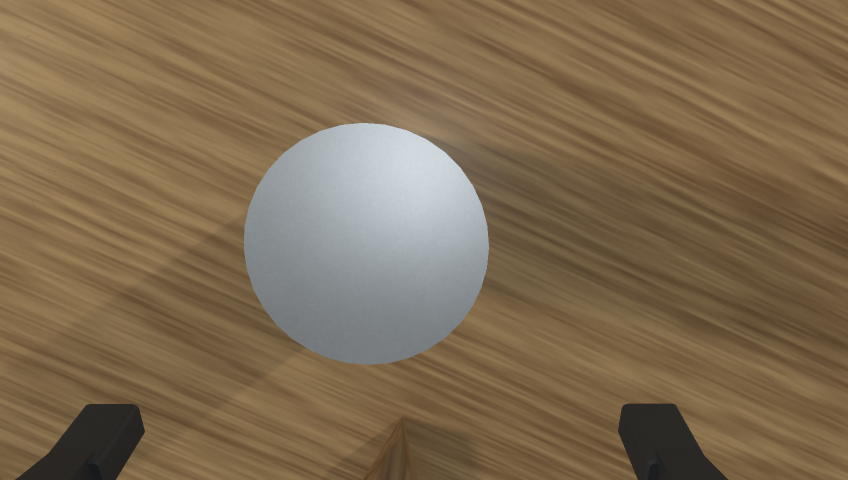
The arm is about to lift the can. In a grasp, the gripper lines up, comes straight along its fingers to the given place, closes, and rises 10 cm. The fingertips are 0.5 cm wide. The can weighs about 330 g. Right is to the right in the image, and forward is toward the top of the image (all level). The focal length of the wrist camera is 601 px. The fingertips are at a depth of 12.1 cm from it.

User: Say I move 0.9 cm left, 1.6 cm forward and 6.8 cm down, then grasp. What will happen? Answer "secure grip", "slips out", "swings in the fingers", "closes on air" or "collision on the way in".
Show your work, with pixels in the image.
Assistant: Open fingertips: [212, 270] and [523, 269]
Their height above the table: 10.0 cm
Way in: clear.
The fingers overlap it by 2.4 cm from their tips.
Width at the pads: 6.2 cm
Once gripped, the pads press on it about 15° from head-on.
Weight: about 330 g
Center of mass: [383, 218]
The pads can hold that.
Answer: secure grip

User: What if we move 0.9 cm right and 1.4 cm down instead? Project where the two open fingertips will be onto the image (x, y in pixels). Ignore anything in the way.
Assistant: [211, 390] and [639, 390]

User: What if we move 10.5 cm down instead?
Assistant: [274, 291] and [531, 290]

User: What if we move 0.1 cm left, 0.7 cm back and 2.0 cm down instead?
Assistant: [181, 409] and [588, 408]

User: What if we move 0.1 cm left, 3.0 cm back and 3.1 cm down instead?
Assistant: [201, 471] and [570, 471]

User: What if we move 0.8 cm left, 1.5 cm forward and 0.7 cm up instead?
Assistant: [76, 362] and [593, 362]
